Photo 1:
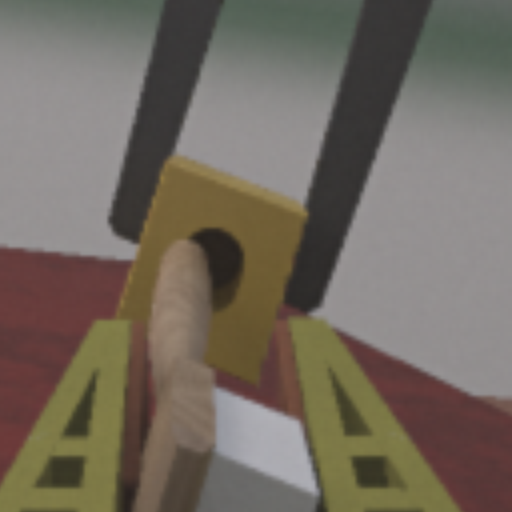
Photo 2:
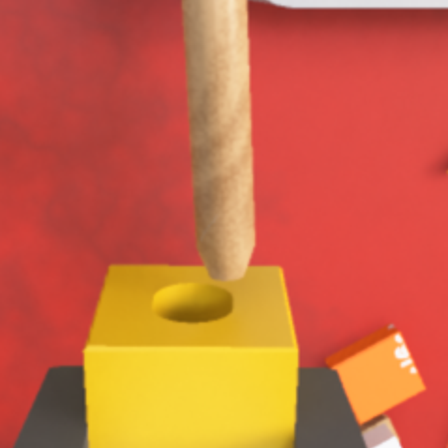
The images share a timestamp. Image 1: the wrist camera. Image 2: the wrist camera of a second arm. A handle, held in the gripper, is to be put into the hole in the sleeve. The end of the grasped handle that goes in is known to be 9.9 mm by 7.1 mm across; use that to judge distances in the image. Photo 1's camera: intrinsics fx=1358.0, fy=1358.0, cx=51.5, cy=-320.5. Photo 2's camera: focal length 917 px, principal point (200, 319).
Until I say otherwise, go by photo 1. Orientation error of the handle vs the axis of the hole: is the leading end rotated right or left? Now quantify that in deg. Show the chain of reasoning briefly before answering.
Leading end at (182, 269)
50 mm back along its center line: (179, 343)
If it were straight, that would be at (163, 311)
The difference has a component of 14.8 px right
At about 8.27 px/mm, that's 14.8 / 8.27 = 1.8 mm
Its rear end leans asin(1.8 / 50) = 2° that way, so its leading end points left
Answer: left, 2°
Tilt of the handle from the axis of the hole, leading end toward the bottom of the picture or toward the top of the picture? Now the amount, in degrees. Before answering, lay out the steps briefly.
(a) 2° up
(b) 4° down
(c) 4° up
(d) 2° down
Leading end at (182, 269)
50 mm back along its center line: (179, 343)
If it were straight, that would be at (163, 311)
The difference has a component of 31.6 px toward the bottom of the picture
At about 9.07 px/mm, that's 31.6 / 9.07 = 3.5 mm
Its rear end leans asin(3.5 / 50) = 4° that way, so its leading end points toward the top of the picture
Answer: c
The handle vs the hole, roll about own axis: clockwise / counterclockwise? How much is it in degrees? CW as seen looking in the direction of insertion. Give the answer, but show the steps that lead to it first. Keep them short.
Across its leading end, its midline runs from (169, 264) to (195, 274)
Matched to the hole, that would run from (169, 264) to (195, 274)
So it's rolled about 0°
Answer: 0°
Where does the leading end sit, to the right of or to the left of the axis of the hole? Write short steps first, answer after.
Leading end at (182, 269), hole at (210, 270)
Gap along the axis ≈ 3.4 mm
Pushed straight in, it lands at (183, 267)
Its miss has a component of 27.0 px left
Scale that way ≈ 6.34 px/mm
Offset = 27.0 / 6.34 = 4.3 mm
Answer: left
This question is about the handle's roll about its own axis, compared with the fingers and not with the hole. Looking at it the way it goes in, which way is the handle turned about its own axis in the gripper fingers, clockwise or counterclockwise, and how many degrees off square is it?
21° clockwise
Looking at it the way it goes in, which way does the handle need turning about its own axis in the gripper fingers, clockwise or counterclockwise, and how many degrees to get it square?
21° counterclockwise
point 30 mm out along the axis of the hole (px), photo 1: (204, 292)
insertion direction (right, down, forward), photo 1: [0.14, 0.31, 0.94]
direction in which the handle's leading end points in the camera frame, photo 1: [0.10, 0.24, 0.97]
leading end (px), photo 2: (226, 273)
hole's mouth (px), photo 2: (193, 302)
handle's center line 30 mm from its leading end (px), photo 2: (214, 16)
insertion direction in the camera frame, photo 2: [0.00, 0.92, 0.40]
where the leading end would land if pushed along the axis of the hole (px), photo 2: (226, 298)
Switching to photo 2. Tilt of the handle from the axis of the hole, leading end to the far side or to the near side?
near side
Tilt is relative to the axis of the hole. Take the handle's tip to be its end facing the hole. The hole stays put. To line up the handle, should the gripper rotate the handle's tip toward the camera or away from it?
Rotate the tip 3° away from the camera.
